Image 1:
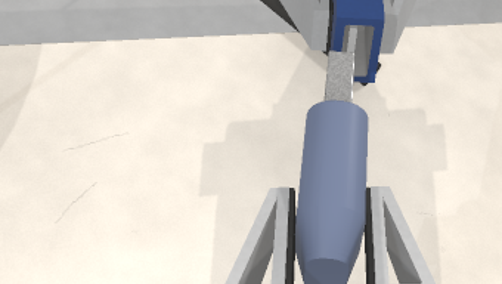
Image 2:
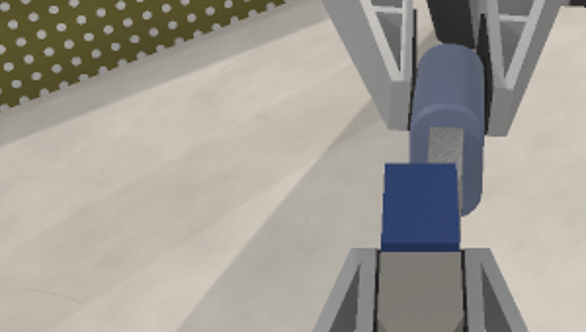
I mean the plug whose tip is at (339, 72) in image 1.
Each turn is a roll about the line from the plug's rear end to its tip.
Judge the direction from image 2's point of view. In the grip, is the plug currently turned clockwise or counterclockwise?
counterclockwise

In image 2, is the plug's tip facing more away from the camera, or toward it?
toward
